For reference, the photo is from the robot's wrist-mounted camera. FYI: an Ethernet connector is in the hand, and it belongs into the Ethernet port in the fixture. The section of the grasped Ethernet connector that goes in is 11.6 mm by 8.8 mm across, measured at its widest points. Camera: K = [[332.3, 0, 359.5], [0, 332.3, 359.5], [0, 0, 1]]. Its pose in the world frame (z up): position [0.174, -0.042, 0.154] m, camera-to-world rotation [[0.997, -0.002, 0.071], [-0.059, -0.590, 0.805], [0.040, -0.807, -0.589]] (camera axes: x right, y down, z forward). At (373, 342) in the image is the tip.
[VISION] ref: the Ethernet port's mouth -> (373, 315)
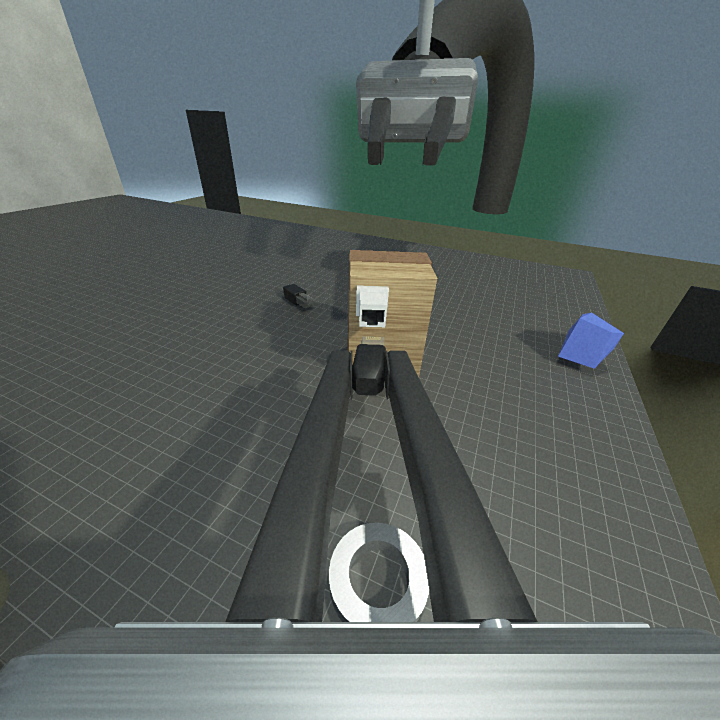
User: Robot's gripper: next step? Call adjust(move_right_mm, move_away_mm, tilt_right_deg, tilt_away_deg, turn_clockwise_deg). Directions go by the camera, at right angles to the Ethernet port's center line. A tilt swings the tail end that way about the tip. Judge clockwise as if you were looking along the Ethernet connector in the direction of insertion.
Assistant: adjust(0.9, -5.8, 6, 6, 3)
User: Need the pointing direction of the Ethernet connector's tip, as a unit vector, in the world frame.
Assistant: [0.16, 0.98, -0.09]
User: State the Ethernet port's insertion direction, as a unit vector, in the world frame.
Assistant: [0.05, 1.00, 0.00]
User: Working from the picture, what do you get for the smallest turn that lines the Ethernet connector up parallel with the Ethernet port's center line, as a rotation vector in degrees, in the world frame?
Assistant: [5, 0, 7]
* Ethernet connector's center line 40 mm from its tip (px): (367, 385)
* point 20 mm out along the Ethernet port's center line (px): (374, 334)
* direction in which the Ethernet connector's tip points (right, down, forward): [0.10, -0.50, 0.86]
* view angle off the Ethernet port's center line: 29 degrees
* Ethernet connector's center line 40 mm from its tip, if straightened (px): (377, 392)
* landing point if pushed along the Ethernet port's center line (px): (372, 324)
